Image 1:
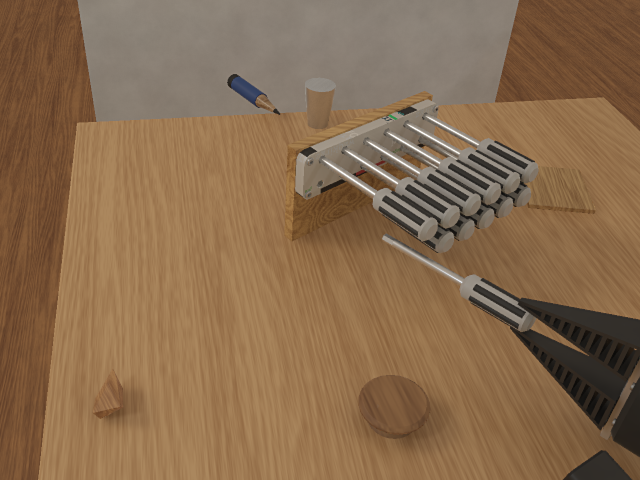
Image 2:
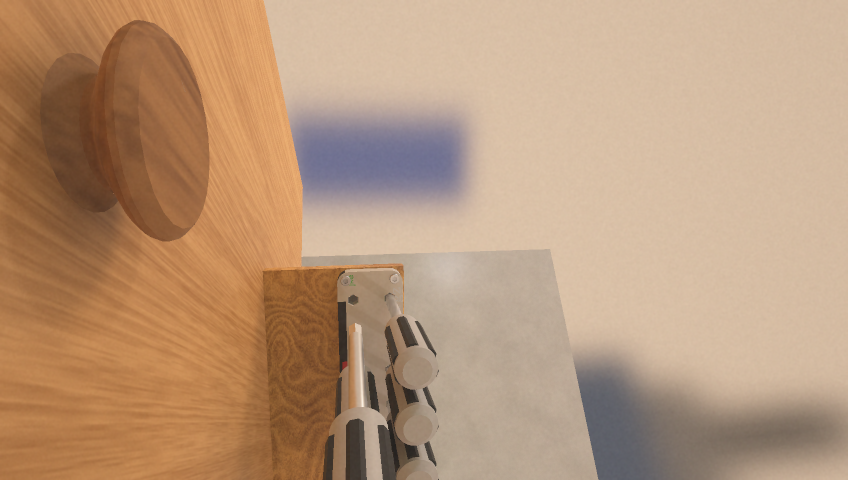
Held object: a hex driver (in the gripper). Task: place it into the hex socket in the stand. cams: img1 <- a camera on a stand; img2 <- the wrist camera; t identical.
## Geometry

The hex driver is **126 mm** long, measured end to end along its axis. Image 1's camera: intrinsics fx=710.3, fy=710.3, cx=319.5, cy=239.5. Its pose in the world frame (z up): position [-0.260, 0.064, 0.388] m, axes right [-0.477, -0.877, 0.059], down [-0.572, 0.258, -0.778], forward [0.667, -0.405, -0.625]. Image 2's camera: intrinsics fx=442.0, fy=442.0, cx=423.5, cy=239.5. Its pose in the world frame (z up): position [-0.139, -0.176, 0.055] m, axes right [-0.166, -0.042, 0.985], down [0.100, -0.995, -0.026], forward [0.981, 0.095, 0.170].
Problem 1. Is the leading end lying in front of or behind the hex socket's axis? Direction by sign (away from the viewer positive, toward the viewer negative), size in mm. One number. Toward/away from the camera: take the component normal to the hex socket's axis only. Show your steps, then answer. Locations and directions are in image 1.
Image 1: leading end at [384, 236], hex socket at [320, 184]
Image 2: leading end at [355, 328], hex socket at [353, 300]
Let g be the gap along the axis, d the offset away from image 1's camera, and s the offset downward in image 1
s ≈ 5.3 mm
In image 1 it looks 62.2 mm out along the axis: 0.8 g + 0.6 d = 62.2
In image 2 it looks 0.2 mm across the axis (right is positive): -0.73 d - 0.69 s = 0.2
Solving: g = 81.7 mm, d = -5.3 mm
Final answer: -5.3
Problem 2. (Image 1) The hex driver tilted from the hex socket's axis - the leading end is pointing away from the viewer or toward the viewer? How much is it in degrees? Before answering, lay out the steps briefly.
Leading end at [384, 236]
50 mm back along its center line: [438, 268]
If it were straight, that would be at [433, 271]
The difference has a component of 2.7 px away from the viewer
At about 0.6 px/mm, that's 2.7 / 0.6 = 4.5 mm
Its tail end leans asin(4.5 / 50) = 5° that way, so its leading end points toward the viewer
Final answer: 5 degrees toward
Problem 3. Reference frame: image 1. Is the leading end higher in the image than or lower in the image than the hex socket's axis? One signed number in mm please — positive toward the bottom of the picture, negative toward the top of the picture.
+5.3
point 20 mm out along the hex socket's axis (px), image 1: [336, 195]
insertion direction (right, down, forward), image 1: [-0.66, -0.50, 0.56]
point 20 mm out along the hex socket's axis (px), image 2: [353, 308]
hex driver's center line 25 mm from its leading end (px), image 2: [356, 354]
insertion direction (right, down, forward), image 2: [-0.17, -0.12, 0.98]
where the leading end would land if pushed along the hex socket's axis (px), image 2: [352, 289]
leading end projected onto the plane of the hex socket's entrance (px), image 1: [313, 187]
